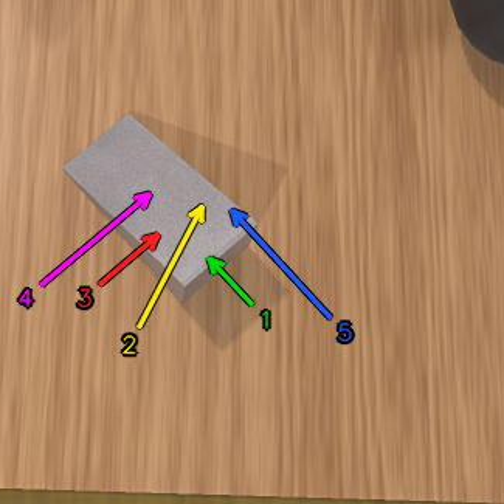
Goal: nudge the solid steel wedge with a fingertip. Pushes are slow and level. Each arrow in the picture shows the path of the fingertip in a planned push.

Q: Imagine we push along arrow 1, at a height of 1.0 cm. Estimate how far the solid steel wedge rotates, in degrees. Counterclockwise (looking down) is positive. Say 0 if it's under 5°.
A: 0
